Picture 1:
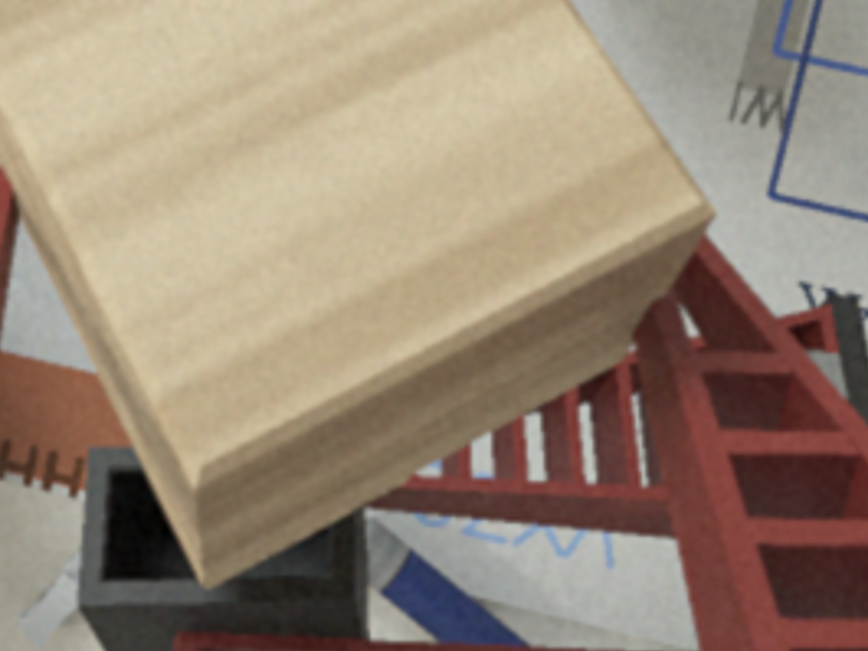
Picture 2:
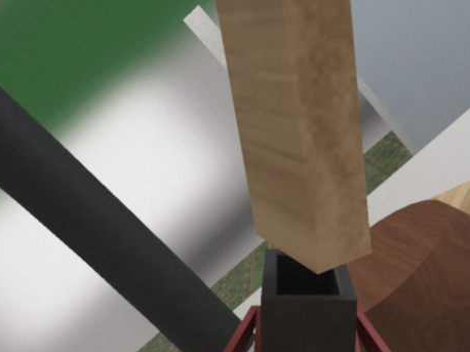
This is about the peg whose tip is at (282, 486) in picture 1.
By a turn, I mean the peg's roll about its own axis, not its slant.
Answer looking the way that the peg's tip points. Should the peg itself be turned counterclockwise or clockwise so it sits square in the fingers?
Clockwise
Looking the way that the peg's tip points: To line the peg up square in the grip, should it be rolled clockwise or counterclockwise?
Clockwise
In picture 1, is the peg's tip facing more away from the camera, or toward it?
Away
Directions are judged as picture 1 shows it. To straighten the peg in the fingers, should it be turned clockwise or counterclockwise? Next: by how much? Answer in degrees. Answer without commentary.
Clockwise, 28°
